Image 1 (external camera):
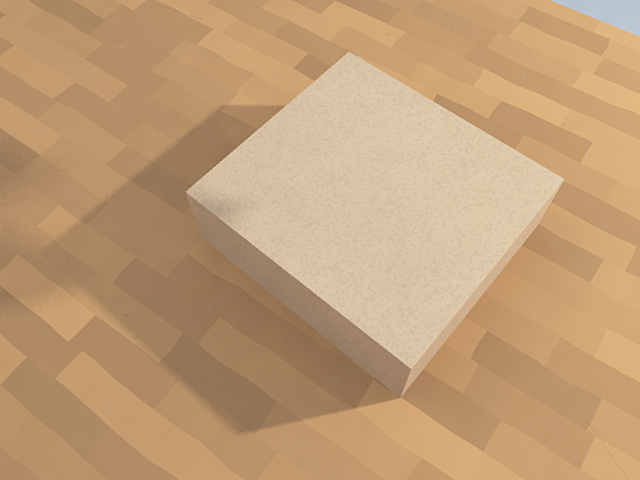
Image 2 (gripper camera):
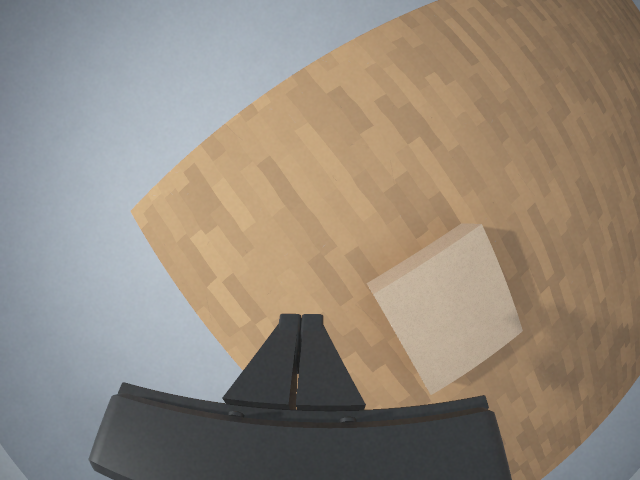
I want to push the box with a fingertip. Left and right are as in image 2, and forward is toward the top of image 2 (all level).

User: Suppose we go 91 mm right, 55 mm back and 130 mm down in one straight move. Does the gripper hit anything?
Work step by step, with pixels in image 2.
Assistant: Path of the gripper's tip: (302, 322) to (411, 327)
Height above the table: 149 mm to 18 mm
After 137 mm, a finger hits the box at (394, 331).
Answer: Yes
